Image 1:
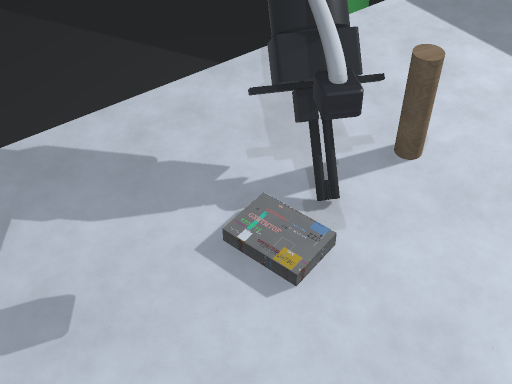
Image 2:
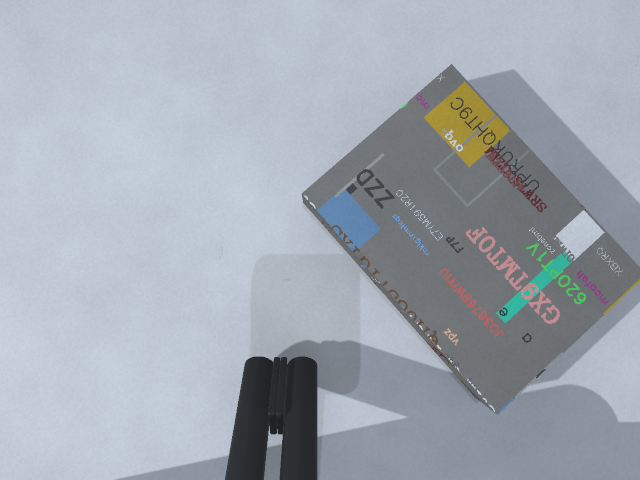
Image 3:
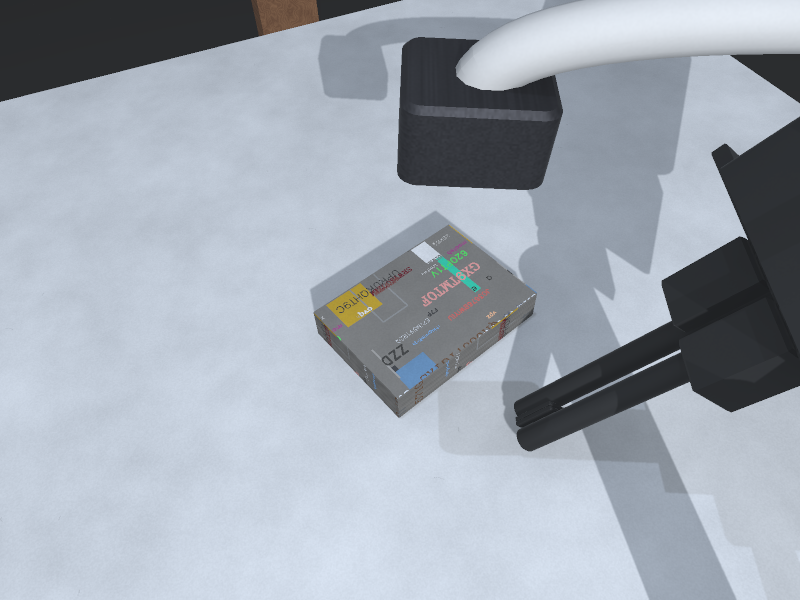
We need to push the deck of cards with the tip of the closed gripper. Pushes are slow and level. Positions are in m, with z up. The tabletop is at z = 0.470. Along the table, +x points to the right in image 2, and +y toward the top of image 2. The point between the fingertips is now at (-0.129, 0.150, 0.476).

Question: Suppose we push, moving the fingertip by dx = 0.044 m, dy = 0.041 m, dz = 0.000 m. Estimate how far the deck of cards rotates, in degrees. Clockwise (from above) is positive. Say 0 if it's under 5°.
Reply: 7
